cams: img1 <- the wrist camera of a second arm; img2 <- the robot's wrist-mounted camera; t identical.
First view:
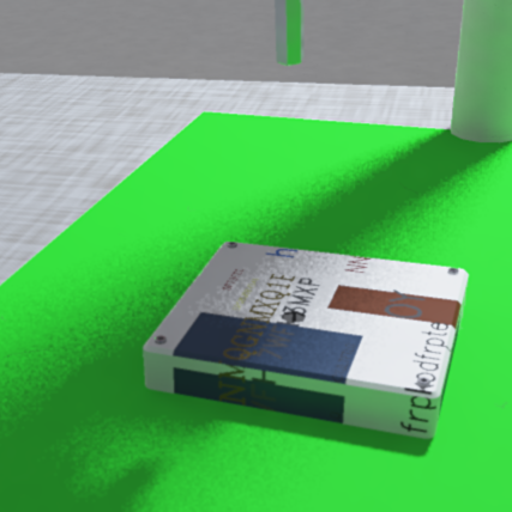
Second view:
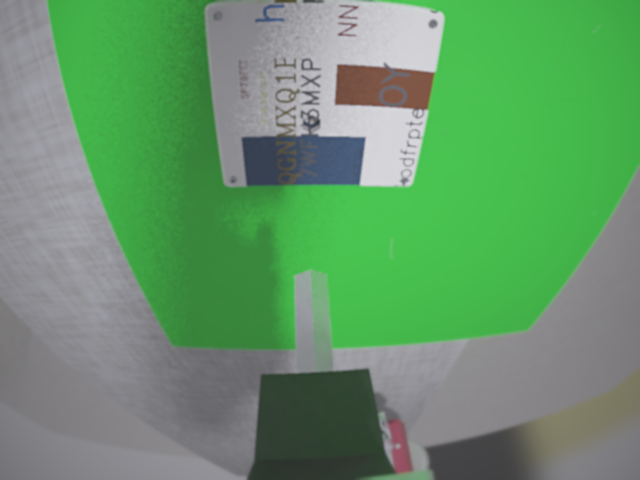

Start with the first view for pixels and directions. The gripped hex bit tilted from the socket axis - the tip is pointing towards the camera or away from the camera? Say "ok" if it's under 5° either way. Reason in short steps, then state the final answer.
If it were straight, the gripped hex bit would be seen about 76° from end-on
It's seen about 66° from end-on
Its rear end leans 76 - 66 = 10° towards the camera, so its tip points away from the camera
Answer: away
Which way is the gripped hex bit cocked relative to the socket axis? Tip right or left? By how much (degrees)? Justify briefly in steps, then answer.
Tip at [290, 60]
10 mm back along its center line: [289, 29]
If it were straight, that would be at [291, 27]
The difference has a component of 1.2 px left
At about 3.33 px/mm, that's 1.2 / 3.33 = 0.4 mm
Its rear end leans asin(0.4 / 10) = 2° that way, so its tip points right
Answer: right, 2°
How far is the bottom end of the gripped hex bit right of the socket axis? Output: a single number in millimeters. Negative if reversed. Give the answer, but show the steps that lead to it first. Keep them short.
Tip at [290, 60], socket at [293, 316]
Gap along the axis ≈ 90.2 mm
Pushed straight in, it lands at [284, 315]
Its miss has a component of 9.3 px left
Scale that way ≈ 2.84 px/mm
Offset = 9.3 / 2.84 = 3.3 mm
Answer: -3.3
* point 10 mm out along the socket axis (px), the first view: [294, 291]
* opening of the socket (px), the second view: [311, 124]
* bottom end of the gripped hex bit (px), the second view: [310, 277]
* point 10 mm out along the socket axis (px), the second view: [312, 133]
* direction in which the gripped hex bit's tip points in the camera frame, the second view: [-0.05, -0.81, 0.59]
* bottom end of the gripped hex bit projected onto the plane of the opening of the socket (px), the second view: [304, 123]
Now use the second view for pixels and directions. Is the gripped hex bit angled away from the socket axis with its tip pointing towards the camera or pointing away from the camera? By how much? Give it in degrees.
towards, 10°
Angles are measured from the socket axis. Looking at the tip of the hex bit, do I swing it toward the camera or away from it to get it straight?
Away
